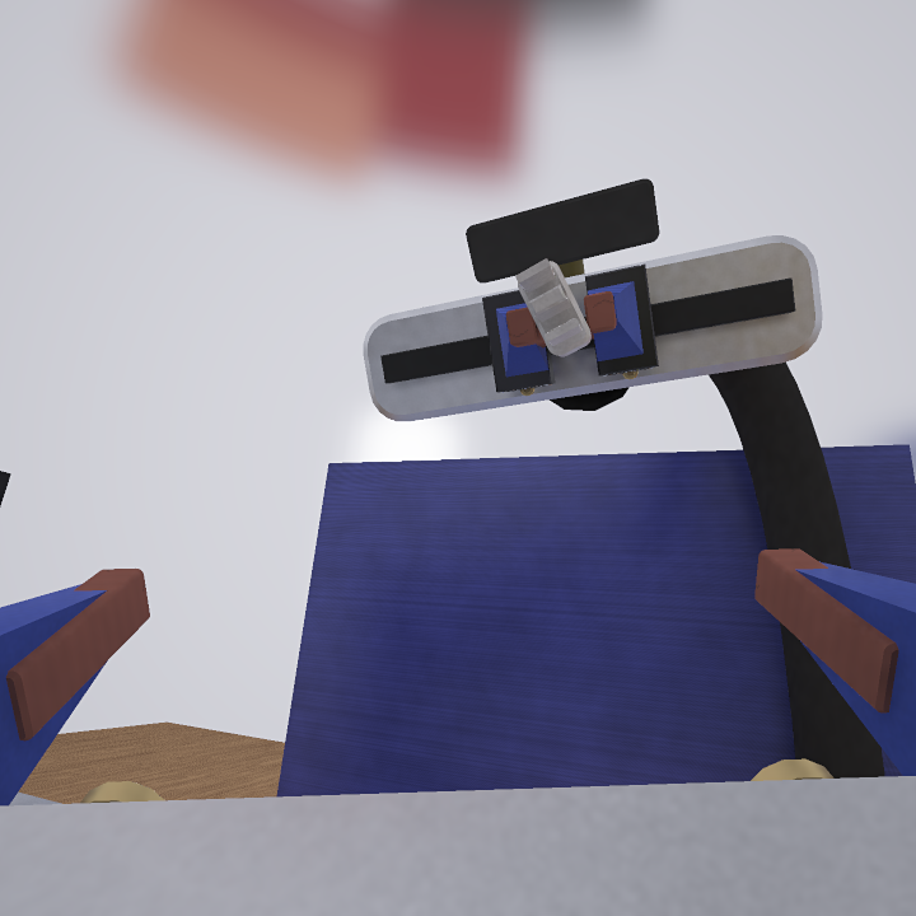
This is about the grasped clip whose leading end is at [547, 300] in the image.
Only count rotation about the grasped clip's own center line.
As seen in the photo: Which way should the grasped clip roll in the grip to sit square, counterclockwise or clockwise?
Clockwise
